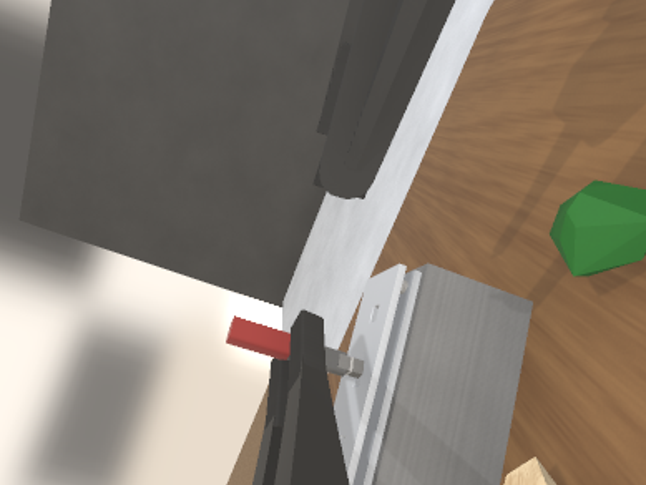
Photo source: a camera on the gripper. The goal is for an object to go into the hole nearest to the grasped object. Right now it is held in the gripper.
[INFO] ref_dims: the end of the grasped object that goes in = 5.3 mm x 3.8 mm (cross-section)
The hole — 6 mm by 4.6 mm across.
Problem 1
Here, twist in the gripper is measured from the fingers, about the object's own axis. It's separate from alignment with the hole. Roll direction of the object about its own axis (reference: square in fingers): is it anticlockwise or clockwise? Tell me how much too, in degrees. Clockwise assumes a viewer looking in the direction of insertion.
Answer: Can't tell exactly from this view: somewhere between 63.0 deg clockwise and 12.0 deg clockwise. I'd look again from closer, or from another side.
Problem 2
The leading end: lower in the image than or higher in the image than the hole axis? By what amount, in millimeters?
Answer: higher, 3 mm
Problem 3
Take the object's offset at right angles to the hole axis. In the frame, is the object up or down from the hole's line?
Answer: It's up from the line in the frame.
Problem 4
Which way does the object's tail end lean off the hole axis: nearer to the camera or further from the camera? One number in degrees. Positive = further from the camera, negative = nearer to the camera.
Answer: 2.5
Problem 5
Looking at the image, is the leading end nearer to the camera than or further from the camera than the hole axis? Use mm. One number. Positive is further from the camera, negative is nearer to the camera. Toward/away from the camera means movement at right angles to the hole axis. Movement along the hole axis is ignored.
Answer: -1
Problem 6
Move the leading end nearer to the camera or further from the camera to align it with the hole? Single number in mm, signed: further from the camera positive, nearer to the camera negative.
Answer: 1
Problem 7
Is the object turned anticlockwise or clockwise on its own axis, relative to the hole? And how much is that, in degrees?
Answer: Hard to tell from this view: somewhere between 2.0 deg clockwise and 49.0 deg anticlockwise. I'd look again from closer, or from another side.
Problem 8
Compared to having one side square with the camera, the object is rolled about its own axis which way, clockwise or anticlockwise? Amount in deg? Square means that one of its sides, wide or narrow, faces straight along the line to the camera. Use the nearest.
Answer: Unclear from this view: somewhere between 19.0 deg anticlockwise and 70.0 deg anticlockwise. I'd look again from closer, or from another side.
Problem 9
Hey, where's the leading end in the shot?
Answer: (361, 369)
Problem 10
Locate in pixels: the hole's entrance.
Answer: (358, 377)
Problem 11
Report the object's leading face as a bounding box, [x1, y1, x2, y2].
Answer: [358, 361, 364, 378]
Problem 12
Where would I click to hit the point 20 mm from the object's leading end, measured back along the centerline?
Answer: (307, 353)
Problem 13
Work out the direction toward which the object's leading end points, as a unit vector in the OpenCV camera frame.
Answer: [0.93, 0.30, 0.21]
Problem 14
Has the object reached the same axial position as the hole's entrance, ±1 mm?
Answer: yes
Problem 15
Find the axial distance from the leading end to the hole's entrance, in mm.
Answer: 0 mm
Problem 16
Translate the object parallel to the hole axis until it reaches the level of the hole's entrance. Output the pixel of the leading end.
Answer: (361, 370)
